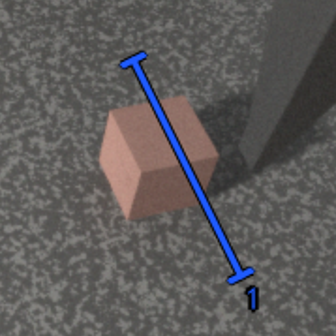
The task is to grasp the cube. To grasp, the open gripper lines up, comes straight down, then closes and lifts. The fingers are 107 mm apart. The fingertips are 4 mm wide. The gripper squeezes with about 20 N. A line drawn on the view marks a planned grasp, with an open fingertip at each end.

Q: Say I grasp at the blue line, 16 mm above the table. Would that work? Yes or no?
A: Yes
